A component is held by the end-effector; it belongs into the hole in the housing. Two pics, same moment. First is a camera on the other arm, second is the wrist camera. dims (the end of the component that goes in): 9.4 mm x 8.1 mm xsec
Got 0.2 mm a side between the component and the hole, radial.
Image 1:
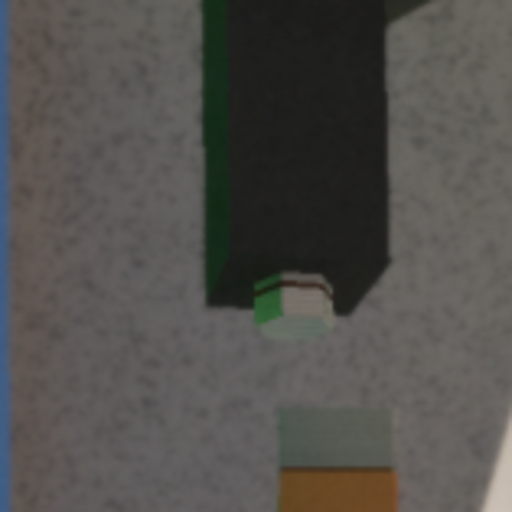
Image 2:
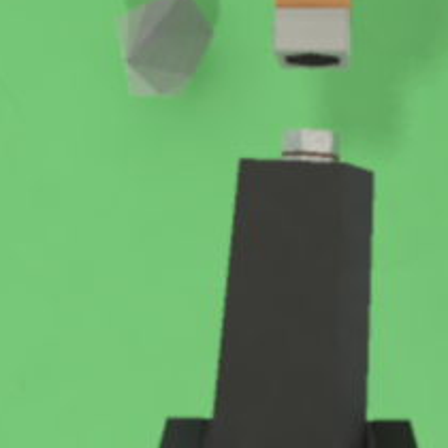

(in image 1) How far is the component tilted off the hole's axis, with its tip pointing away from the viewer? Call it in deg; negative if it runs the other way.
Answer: -2
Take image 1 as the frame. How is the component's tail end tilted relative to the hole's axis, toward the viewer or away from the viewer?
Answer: Away
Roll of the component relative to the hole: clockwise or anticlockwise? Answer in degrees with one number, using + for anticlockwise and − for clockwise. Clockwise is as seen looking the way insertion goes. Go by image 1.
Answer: 14
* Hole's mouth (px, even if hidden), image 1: (336, 419)
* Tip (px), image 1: (294, 328)
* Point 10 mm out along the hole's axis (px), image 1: (335, 333)
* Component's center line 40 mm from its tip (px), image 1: (290, 39)
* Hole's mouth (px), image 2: (312, 60)
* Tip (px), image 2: (312, 132)
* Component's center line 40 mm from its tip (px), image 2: (295, 383)
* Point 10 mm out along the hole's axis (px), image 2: (310, 124)
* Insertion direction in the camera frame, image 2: [0.03, -1.00, 0.06]
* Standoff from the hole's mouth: 11 mm
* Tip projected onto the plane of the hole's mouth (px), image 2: (314, 67)
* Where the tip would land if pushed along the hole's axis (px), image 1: (294, 419)
